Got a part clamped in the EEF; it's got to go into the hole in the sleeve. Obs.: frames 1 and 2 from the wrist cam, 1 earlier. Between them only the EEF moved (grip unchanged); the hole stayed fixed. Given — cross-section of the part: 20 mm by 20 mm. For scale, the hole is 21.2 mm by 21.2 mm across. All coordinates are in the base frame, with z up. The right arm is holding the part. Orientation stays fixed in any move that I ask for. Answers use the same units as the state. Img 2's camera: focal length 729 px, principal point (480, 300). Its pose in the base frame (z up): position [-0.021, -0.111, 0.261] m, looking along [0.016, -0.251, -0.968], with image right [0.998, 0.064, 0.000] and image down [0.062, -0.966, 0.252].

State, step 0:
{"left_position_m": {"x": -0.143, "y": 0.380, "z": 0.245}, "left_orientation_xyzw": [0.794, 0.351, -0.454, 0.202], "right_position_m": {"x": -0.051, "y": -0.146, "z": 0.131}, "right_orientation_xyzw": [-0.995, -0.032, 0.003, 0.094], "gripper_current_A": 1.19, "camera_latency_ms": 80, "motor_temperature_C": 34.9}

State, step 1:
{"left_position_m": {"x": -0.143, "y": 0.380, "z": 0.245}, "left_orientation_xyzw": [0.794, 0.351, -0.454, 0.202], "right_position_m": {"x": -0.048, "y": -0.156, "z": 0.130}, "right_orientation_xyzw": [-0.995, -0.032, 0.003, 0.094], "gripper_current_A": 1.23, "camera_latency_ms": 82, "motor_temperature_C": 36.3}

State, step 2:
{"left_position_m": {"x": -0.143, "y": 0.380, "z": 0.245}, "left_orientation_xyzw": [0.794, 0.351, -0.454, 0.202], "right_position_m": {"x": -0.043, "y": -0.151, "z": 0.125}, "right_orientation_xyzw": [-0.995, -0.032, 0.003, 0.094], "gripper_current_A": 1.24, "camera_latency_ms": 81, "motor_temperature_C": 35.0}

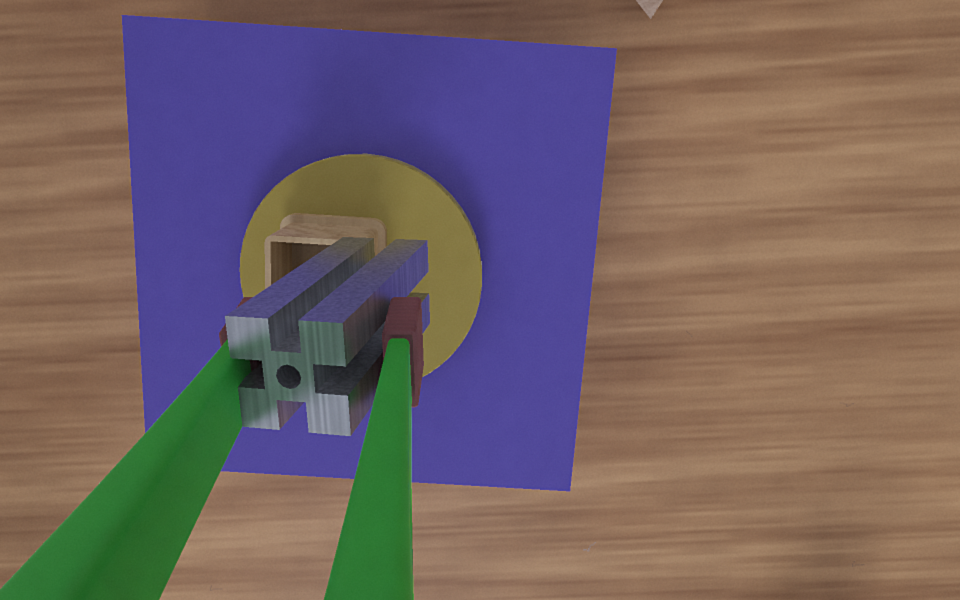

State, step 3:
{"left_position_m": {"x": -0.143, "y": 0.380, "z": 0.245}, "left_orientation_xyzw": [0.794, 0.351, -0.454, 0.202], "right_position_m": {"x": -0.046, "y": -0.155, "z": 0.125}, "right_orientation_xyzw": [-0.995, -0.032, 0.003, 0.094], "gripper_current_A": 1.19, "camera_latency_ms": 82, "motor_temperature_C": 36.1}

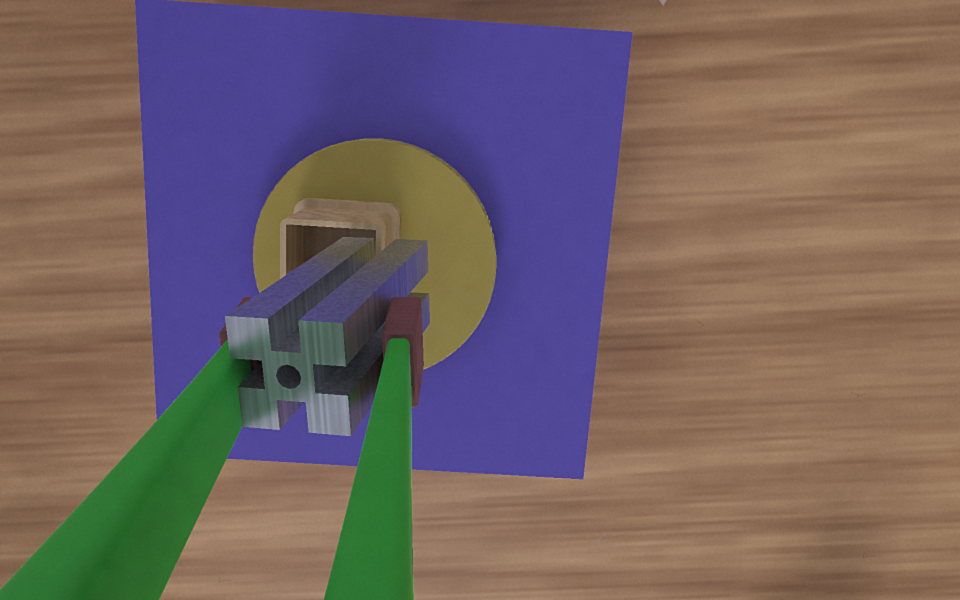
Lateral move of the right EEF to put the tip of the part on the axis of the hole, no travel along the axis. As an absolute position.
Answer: {"x": -0.060, "y": -0.155, "z": 0.125}
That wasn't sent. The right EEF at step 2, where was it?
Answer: {"x": -0.043, "y": -0.151, "z": 0.125}
